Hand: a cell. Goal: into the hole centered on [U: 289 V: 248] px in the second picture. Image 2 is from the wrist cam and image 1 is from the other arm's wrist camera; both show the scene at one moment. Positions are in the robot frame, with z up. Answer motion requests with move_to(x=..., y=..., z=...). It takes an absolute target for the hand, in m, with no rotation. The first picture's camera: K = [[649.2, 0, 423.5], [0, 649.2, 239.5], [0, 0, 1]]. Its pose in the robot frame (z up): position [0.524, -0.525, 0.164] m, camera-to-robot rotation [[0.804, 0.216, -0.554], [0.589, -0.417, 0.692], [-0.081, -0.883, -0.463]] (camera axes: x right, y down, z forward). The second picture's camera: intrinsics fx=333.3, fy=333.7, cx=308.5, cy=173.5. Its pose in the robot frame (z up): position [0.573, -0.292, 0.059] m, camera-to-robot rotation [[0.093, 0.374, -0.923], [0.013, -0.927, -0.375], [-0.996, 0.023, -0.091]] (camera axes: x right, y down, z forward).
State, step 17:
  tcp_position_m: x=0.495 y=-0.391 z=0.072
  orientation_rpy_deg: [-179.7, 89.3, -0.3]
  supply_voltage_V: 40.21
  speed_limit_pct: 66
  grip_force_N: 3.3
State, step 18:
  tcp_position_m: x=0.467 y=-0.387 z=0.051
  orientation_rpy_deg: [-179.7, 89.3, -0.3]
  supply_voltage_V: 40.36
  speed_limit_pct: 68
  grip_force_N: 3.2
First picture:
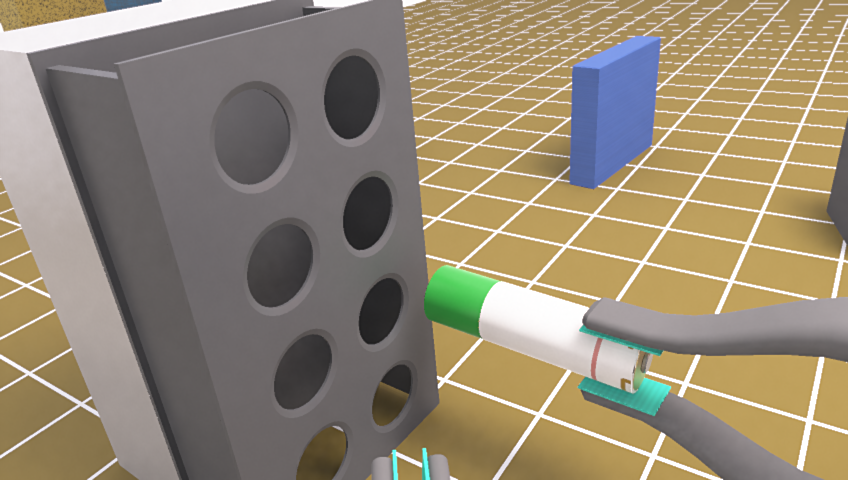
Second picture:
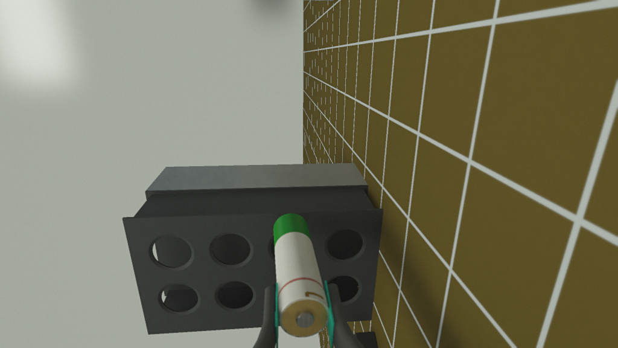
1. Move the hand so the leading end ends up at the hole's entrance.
move_to(x=0.459, y=-0.405, z=0.052)
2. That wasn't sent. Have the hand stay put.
move_to(x=0.467, y=-0.387, z=0.051)
